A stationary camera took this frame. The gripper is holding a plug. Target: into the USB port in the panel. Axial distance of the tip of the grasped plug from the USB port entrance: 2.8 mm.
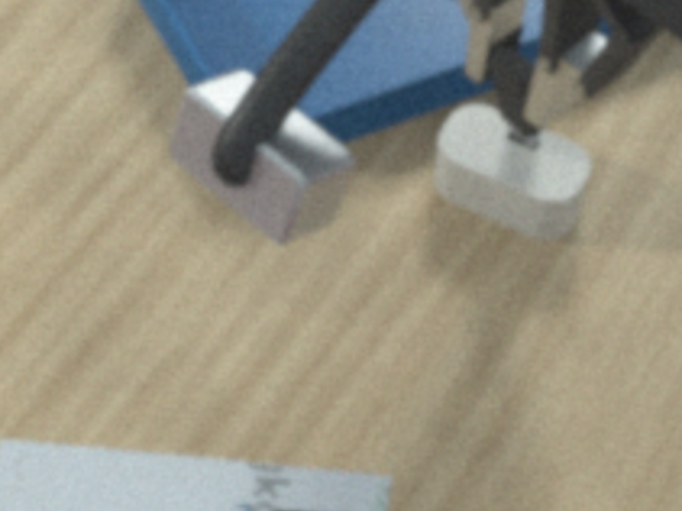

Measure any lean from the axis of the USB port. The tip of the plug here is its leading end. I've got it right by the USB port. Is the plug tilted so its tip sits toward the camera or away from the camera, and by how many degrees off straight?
Tip away from the camera, 14°
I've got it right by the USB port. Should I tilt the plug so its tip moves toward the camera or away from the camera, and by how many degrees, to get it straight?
Tip toward the camera, 14°
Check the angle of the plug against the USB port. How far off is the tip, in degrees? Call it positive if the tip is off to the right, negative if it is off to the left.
+9°
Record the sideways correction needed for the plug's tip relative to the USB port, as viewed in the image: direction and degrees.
Left, 9°
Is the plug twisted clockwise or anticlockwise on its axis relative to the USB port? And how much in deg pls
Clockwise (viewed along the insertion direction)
Unclear from this view: somewhere between 31° clockwise and 0°. I'd look again from closer, or from another side.
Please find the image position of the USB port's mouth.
(523,140)
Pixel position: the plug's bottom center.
(524,135)
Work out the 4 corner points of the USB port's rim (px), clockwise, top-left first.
(510,129), (541,142), (536,151), (505,137)
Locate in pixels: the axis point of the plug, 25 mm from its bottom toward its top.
(518,101)
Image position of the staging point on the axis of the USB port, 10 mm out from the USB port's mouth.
(526,121)
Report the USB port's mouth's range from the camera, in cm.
65.8 cm
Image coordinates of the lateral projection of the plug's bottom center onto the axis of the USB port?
(524,135)
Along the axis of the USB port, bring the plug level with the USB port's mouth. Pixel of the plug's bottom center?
(523,139)
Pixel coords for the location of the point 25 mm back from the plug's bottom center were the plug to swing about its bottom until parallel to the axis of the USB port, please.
(531,88)
